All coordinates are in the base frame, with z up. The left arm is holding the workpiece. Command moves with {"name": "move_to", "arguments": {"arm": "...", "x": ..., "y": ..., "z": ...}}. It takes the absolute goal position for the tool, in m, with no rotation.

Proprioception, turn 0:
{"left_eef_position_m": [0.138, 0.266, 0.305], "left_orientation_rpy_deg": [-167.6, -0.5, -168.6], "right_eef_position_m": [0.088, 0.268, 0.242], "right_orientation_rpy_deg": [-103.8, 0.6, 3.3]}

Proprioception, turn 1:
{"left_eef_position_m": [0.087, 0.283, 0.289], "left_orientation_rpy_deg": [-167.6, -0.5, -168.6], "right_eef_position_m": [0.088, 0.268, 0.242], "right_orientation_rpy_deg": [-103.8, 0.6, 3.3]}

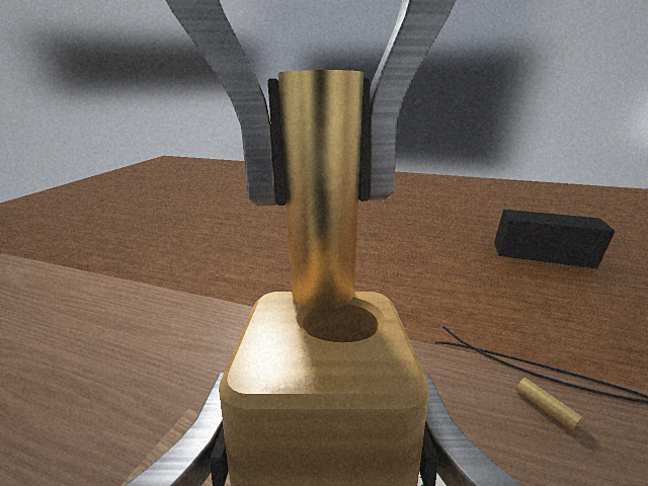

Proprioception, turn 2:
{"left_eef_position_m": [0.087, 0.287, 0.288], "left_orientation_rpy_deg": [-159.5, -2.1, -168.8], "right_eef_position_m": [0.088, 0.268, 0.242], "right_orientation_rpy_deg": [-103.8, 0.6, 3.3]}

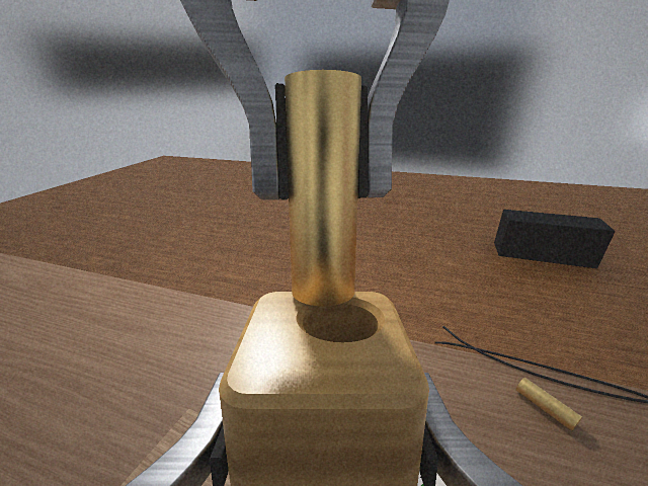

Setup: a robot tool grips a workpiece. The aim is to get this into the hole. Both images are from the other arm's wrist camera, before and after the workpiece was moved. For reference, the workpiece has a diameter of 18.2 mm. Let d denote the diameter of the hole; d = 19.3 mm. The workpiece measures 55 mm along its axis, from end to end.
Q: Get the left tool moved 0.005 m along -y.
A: {"name": "move_to", "arguments": {"arm": "left", "x": 0.087, "y": 0.282, "z": 0.288}}
